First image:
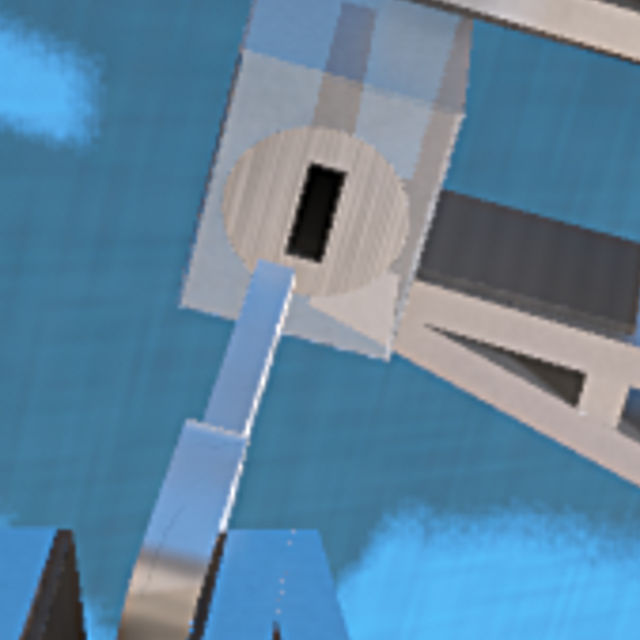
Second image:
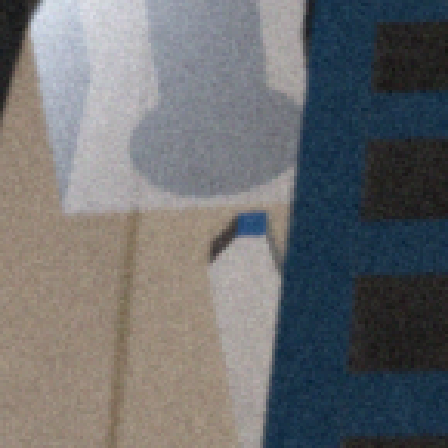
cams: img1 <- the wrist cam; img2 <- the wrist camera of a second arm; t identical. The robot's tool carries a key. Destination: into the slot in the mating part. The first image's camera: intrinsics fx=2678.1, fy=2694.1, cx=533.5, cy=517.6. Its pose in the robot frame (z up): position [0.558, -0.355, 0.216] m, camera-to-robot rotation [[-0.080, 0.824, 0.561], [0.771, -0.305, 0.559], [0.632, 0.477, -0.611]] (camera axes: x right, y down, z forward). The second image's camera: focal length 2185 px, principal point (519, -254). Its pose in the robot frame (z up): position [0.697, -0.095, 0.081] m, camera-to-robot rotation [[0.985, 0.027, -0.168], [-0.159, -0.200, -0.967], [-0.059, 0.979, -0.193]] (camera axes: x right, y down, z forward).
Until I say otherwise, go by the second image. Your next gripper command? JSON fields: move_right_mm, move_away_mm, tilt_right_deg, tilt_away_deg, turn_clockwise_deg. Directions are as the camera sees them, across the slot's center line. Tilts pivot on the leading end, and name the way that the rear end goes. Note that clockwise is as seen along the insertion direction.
{"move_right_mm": -1.6, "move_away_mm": -1.6, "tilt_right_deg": -2, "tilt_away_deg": -3, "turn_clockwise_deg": 1}
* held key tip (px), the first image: (272, 289)
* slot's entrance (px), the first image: (315, 213)
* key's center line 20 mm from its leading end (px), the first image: (222, 442)
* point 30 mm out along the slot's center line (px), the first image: (272, 429)
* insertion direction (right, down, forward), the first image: [0.02, -0.54, 0.84]
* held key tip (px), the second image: (251, 224)
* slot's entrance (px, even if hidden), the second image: (219, 137)
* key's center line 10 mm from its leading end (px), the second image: (266, 316)
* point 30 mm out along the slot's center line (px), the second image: (256, 429)
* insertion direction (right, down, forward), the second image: [-0.03, -0.87, -0.49]
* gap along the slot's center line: 10.1 mm
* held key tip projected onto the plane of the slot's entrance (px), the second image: (239, 121)
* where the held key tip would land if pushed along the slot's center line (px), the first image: (286, 223)
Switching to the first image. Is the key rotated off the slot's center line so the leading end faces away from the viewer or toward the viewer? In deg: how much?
toward, 1.1°
